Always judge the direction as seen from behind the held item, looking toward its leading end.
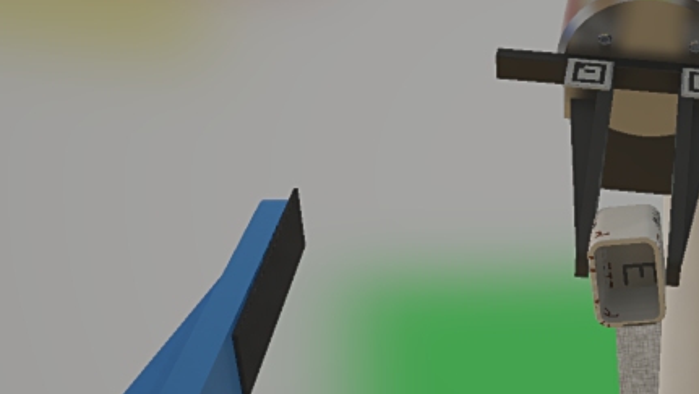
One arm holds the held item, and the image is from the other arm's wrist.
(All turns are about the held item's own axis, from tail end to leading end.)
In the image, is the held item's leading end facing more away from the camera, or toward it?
Toward
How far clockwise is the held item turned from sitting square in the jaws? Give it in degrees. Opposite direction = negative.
11
